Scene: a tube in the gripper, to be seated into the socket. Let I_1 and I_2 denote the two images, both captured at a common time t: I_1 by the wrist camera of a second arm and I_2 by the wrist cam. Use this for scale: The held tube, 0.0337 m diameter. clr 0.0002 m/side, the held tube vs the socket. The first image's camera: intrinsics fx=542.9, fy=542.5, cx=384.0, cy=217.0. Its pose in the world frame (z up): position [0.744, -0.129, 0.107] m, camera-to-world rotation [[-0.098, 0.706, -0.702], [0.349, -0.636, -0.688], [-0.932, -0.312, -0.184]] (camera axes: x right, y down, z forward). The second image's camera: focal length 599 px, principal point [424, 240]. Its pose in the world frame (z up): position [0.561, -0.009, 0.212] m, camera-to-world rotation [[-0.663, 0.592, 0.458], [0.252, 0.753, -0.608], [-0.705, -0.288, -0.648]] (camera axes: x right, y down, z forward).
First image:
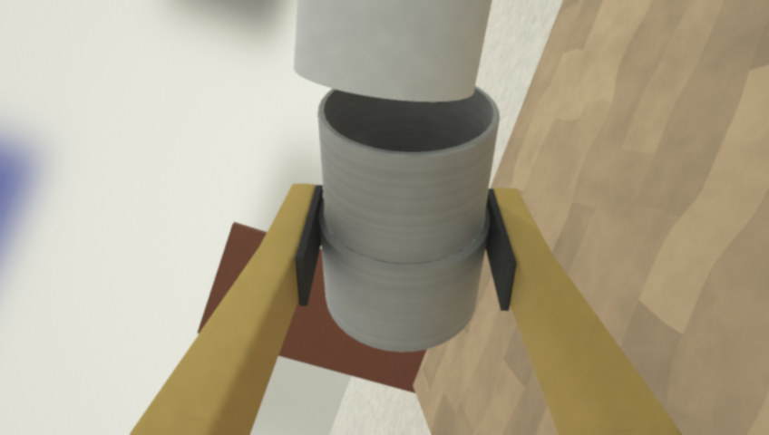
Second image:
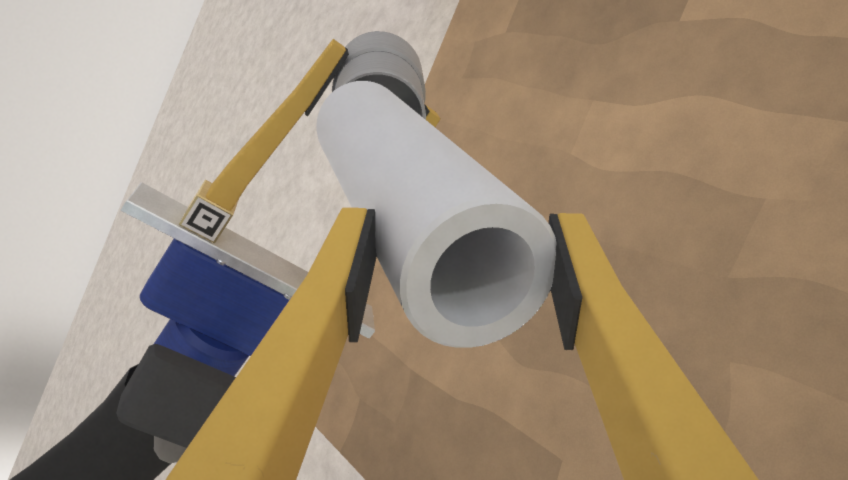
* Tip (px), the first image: [384, 77]
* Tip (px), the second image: [361, 126]
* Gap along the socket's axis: 8 mm
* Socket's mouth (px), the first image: [408, 106]
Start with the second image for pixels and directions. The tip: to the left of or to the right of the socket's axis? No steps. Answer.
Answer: Left
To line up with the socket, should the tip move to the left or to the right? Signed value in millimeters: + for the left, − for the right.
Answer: -6
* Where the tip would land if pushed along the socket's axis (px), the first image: [384, 115]
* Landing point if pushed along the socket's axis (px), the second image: [362, 118]
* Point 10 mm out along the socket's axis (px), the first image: [410, 59]
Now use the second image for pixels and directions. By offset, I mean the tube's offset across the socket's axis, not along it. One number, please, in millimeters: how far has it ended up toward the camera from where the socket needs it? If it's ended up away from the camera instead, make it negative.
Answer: -1 mm
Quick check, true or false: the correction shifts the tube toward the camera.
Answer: True
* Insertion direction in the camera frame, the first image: [-0.01, 0.77, 0.63]
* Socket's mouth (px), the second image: [378, 118]
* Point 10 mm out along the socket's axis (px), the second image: [378, 128]
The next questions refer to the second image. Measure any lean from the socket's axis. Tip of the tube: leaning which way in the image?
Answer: Left
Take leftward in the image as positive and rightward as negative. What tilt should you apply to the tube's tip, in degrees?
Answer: -13°
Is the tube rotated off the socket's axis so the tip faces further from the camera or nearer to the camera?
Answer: Further
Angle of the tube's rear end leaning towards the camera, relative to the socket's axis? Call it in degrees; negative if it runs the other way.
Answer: 8
